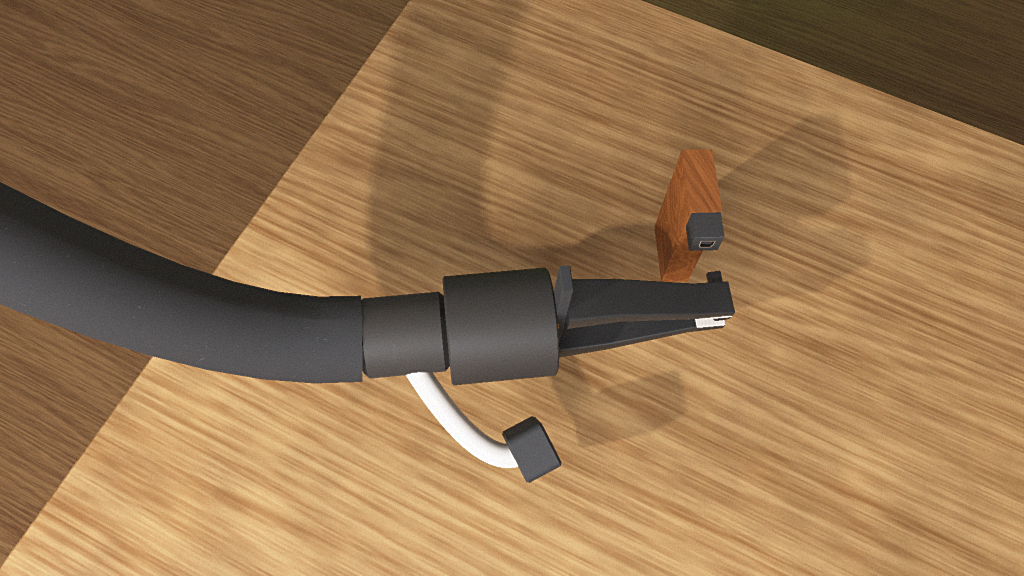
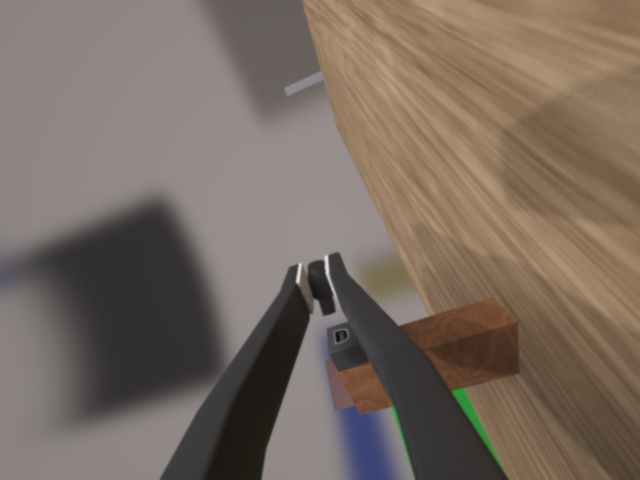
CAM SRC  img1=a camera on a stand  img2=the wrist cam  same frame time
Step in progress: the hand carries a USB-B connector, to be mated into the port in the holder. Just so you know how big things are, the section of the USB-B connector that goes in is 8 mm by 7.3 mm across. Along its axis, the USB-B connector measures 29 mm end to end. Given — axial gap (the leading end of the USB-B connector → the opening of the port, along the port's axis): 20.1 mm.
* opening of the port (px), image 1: (706, 244)
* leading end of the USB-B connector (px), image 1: (712, 273)
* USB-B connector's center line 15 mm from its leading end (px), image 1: (717, 296)
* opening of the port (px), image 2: (341, 335)
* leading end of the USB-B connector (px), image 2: (329, 310)
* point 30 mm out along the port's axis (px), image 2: (323, 298)
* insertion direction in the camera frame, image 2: [0.36, 0.83, 0.42]
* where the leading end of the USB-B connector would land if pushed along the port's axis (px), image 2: (341, 334)
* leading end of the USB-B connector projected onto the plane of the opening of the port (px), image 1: (708, 244)

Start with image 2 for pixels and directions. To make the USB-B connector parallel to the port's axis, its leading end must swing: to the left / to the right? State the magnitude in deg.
8° right

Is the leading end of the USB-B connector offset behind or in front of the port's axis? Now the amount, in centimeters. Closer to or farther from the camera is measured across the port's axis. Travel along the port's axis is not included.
0.08 cm behind

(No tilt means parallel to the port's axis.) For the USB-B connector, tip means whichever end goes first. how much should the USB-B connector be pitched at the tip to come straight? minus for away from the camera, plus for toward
-4°

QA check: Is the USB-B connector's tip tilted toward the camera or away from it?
The tip is tilted 4° toward the camera.
